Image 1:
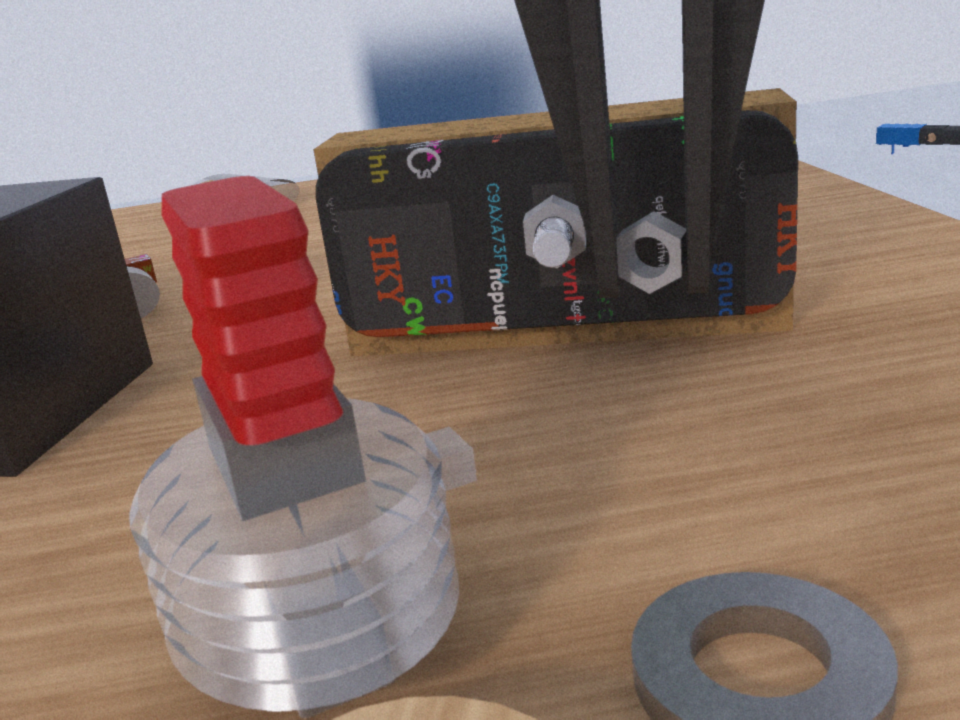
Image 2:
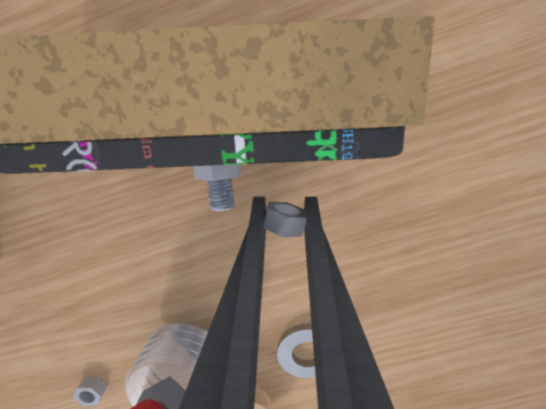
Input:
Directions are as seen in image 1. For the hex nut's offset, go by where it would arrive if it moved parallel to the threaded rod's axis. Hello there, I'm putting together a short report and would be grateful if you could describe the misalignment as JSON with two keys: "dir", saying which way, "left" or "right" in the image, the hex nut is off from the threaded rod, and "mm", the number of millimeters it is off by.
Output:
{"dir": "right", "mm": 26}
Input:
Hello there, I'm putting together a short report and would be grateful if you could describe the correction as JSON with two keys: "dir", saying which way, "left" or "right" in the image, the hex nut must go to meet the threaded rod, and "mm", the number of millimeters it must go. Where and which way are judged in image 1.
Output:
{"dir": "left", "mm": 26}
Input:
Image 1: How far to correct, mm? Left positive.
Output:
26 mm
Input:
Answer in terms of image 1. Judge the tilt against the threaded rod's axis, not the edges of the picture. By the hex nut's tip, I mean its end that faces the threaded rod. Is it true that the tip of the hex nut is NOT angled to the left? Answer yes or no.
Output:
yes
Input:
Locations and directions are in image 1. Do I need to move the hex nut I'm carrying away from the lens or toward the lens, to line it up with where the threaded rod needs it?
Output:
I need to move it away from the lens.
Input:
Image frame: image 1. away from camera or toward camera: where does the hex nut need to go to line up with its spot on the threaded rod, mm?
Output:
away from camera, 1 mm
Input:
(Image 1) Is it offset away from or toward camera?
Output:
Toward
